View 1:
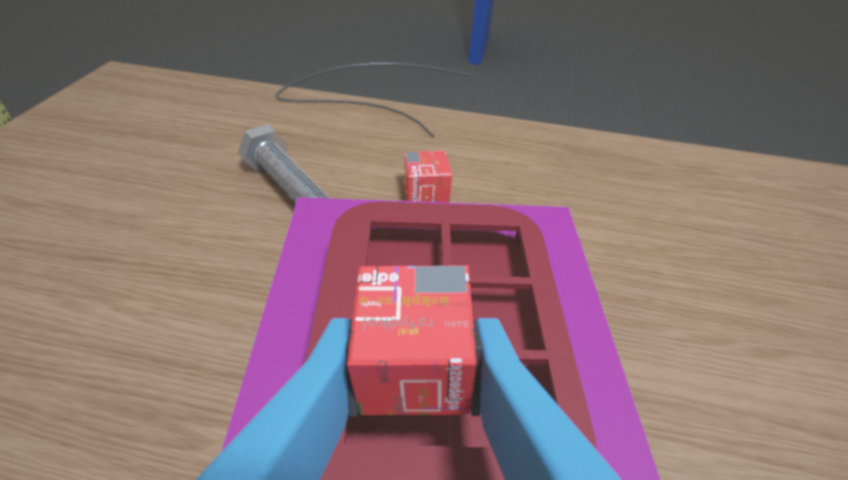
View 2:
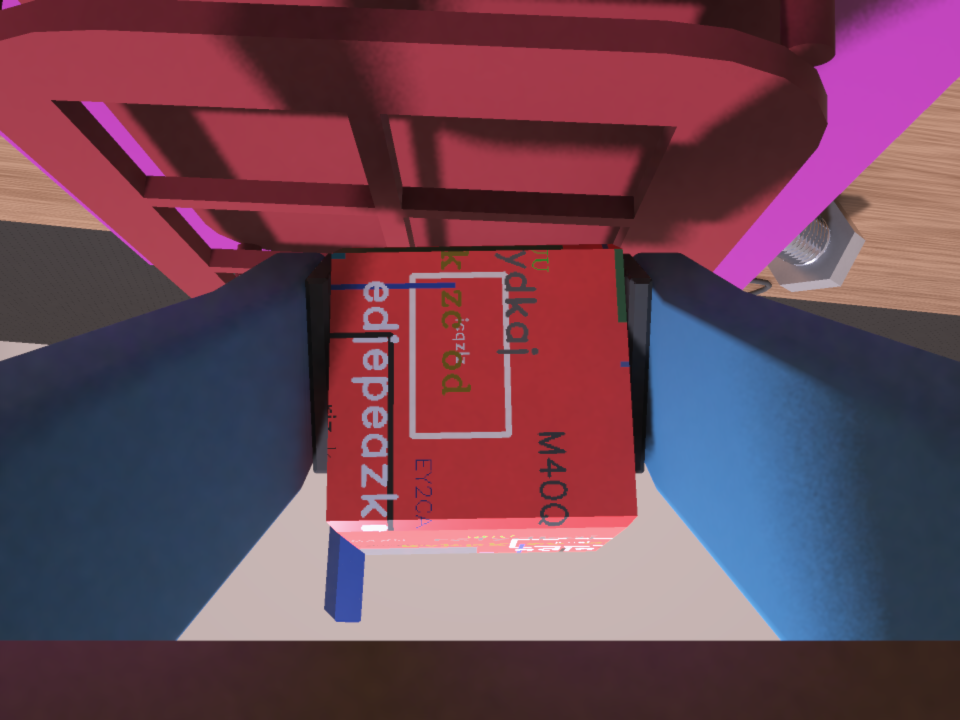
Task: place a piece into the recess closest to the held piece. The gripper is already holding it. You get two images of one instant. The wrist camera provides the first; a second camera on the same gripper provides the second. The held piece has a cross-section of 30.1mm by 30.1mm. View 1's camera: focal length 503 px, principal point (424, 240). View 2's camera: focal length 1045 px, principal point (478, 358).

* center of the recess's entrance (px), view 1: (399, 397)
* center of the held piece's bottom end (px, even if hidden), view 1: (415, 366)
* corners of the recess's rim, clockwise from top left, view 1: (354, 354), (446, 356), (450, 446), (343, 444)
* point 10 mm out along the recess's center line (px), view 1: (399, 379)
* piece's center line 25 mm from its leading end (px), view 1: (413, 319)
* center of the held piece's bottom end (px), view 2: (477, 289)
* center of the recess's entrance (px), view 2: (522, 172)
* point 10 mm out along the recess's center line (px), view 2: (519, 254)
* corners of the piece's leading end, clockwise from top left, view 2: (342, 247), (611, 243), (585, 322), (369, 326)
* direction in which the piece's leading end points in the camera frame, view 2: [-0.02, -0.97, 0.26]
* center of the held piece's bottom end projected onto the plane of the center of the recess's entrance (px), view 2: (482, 177)
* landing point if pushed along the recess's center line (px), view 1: (414, 391)
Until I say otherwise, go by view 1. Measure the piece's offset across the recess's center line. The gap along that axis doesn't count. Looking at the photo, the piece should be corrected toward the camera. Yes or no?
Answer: Yes
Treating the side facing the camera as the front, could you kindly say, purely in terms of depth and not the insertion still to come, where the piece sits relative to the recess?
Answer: Behind it
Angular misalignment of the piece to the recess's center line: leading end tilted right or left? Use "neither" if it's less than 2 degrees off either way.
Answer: right
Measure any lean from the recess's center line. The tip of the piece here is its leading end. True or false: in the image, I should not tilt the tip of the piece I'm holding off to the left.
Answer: False
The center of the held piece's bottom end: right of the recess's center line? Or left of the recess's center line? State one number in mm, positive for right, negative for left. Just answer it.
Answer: 4.7
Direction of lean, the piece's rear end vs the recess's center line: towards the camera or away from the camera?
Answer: towards
